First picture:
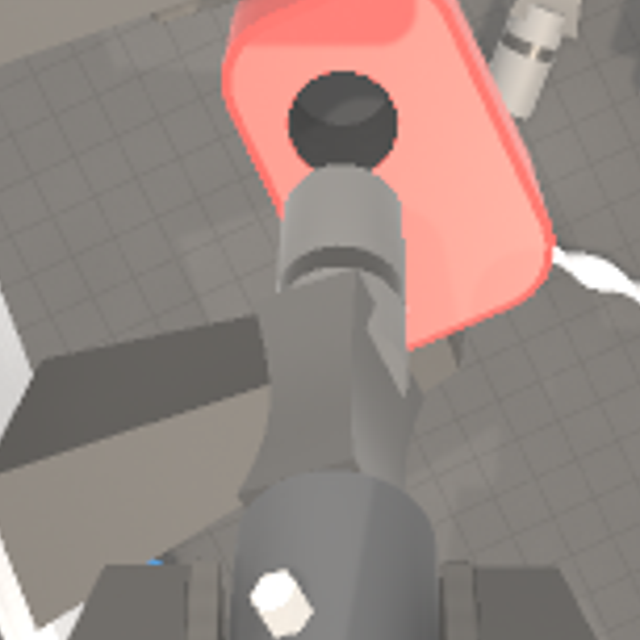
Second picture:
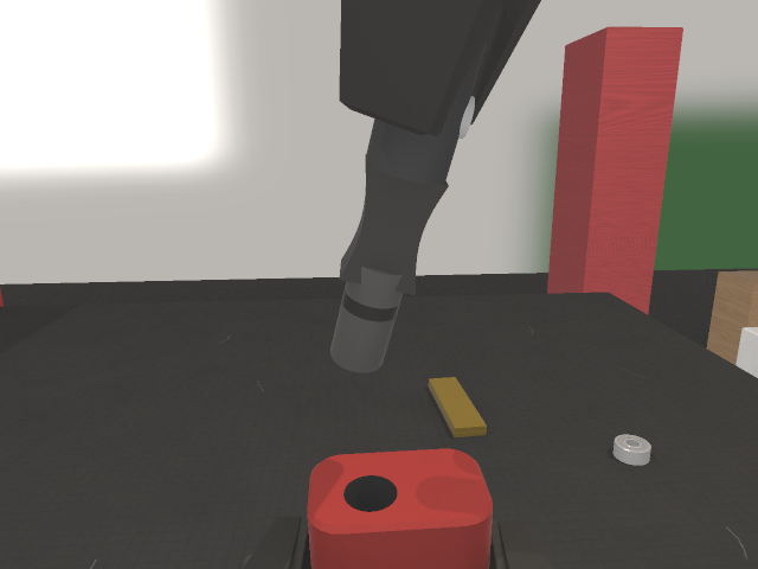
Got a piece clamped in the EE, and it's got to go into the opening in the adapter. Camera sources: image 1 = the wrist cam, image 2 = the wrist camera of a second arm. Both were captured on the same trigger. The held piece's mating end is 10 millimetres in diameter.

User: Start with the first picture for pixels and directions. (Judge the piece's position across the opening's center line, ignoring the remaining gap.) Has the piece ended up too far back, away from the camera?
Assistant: No

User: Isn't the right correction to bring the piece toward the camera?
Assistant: No
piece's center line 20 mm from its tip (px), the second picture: (381, 259)
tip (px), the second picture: (356, 357)
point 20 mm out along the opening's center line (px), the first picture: (344, 195)
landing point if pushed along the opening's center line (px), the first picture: (341, 104)
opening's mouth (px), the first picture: (342, 124)

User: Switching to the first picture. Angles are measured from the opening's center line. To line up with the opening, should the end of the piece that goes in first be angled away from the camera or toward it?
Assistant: away
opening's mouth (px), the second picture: (370, 492)
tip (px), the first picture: (342, 213)
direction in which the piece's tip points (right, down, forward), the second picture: [-0.24, 0.87, 0.42]
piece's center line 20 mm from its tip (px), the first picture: (339, 381)
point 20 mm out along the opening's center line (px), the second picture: (368, 405)
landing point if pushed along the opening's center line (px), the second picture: (360, 491)

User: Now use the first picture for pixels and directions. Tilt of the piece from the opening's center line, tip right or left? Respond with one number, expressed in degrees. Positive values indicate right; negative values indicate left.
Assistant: 1.3

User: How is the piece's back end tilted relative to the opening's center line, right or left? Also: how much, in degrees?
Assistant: 1.3° left

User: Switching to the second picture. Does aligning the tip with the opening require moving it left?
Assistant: no

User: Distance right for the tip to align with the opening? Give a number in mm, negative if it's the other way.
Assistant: 2
